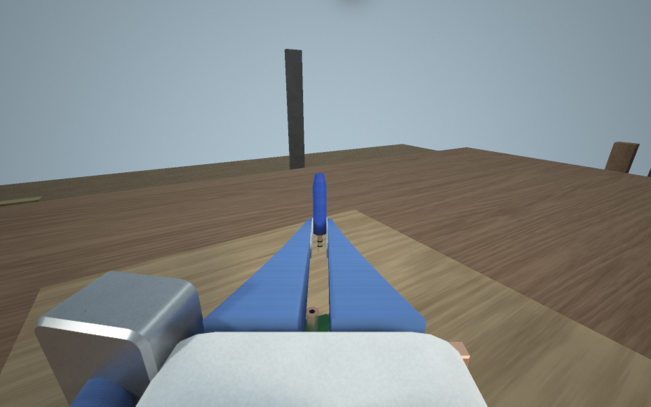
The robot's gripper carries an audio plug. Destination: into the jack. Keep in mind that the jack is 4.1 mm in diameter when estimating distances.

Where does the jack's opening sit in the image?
(312, 311)
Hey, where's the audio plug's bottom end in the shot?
(319, 251)
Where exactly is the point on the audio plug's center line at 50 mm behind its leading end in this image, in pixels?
(319, 178)
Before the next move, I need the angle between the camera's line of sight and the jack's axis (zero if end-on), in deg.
49°
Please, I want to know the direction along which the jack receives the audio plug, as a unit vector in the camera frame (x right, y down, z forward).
[0.00, 0.93, 0.36]
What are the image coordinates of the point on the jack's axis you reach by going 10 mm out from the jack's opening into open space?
(311, 299)
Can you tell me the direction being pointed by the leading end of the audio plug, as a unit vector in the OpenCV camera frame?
[0.00, 0.93, 0.36]
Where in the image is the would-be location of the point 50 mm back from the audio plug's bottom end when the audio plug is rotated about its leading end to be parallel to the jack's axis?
(319, 178)
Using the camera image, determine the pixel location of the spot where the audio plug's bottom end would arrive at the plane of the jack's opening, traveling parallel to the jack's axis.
(320, 305)
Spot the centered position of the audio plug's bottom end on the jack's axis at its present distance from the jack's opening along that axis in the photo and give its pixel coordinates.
(311, 256)
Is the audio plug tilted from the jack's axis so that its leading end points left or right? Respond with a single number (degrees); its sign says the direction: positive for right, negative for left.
0
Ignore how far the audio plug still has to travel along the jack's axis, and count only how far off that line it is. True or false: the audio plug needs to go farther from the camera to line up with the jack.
False
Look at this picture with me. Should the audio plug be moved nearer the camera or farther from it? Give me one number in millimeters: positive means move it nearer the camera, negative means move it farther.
+6.1 mm
